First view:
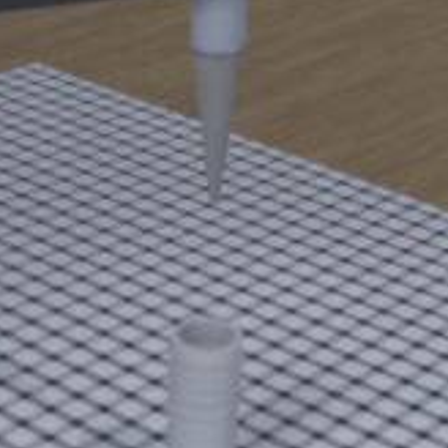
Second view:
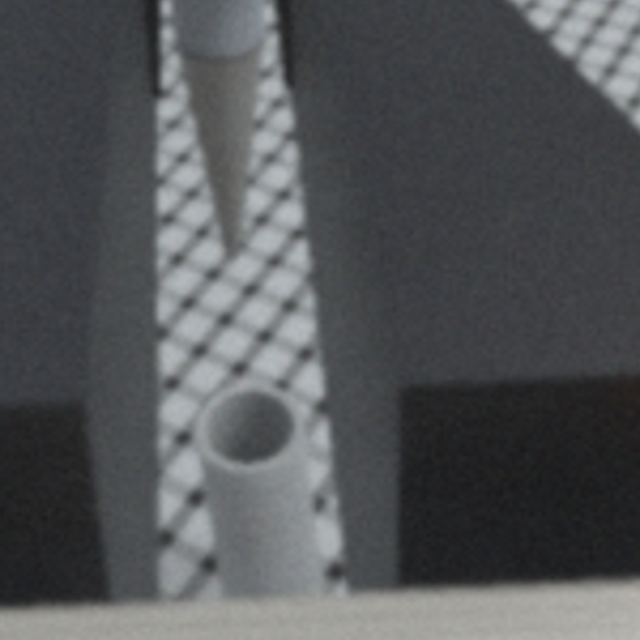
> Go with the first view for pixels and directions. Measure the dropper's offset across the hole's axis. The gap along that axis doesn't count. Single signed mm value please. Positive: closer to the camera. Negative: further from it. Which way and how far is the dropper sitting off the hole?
0.9
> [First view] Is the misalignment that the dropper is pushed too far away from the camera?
No
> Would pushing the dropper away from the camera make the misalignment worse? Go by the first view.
No
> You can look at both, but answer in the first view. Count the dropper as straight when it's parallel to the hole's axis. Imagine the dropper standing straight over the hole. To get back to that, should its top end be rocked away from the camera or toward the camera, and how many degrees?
Away from the camera, 3.2 degrees.
